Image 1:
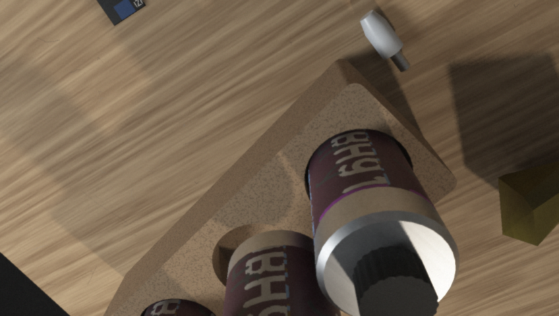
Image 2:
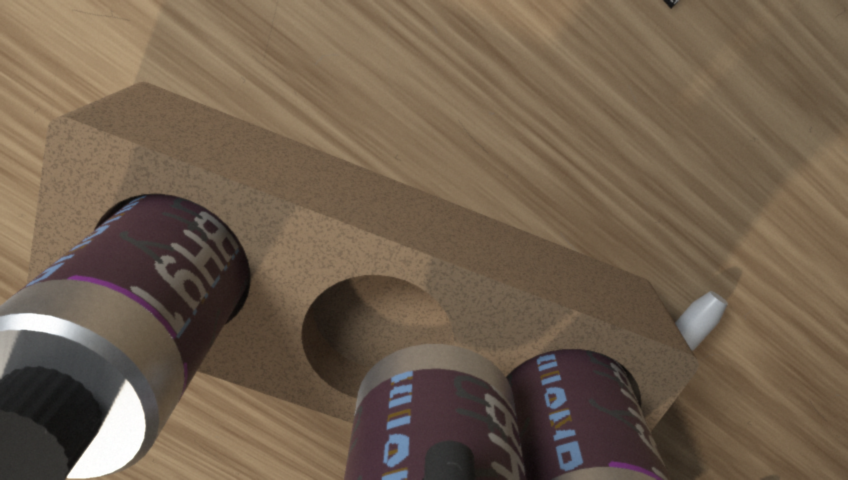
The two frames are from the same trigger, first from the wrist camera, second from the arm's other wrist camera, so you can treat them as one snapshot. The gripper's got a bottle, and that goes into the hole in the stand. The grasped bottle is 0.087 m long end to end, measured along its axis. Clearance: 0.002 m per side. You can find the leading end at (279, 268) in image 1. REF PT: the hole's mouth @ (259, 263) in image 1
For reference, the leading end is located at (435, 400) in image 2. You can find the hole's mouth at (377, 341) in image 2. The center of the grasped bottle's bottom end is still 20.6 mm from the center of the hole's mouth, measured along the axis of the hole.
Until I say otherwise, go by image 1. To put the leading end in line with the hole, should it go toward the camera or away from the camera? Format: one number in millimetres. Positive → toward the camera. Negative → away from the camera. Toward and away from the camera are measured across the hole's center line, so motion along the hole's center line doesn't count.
-15.7
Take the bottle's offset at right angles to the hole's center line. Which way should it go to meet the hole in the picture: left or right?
Left
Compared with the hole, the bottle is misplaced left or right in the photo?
Right
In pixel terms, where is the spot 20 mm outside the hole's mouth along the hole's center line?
(256, 294)
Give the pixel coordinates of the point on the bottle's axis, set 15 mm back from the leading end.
(280, 295)
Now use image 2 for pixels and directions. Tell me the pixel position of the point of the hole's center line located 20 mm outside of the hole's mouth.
(369, 385)
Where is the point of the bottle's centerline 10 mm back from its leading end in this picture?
(435, 428)
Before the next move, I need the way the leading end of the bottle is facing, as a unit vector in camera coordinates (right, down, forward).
[0.03, -0.48, 0.87]
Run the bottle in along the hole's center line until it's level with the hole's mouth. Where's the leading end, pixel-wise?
(436, 354)
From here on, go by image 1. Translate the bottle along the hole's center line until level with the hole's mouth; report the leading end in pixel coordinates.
(280, 237)
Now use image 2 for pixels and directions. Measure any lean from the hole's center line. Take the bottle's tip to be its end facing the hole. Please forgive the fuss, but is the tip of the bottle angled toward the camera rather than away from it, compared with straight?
Yes
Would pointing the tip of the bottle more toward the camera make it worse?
Yes
